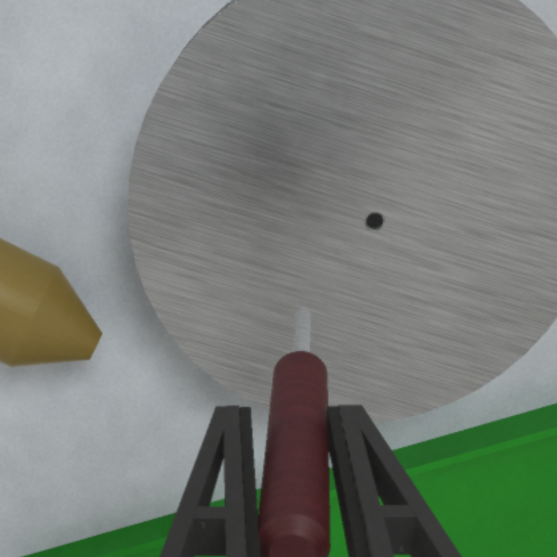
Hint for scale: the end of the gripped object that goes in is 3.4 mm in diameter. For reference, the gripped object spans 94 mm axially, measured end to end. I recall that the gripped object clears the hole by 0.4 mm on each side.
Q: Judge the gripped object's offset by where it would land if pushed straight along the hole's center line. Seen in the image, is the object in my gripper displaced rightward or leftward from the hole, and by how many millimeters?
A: Leftward, 21.8 mm
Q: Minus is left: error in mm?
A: -21.8 mm
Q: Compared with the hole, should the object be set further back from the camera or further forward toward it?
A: Further forward
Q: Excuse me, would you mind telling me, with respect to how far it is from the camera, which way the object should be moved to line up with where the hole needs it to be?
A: Nearer the camera
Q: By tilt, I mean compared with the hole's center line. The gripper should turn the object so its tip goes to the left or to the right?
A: So the tip goes to the left.
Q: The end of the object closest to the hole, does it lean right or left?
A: It leans right.
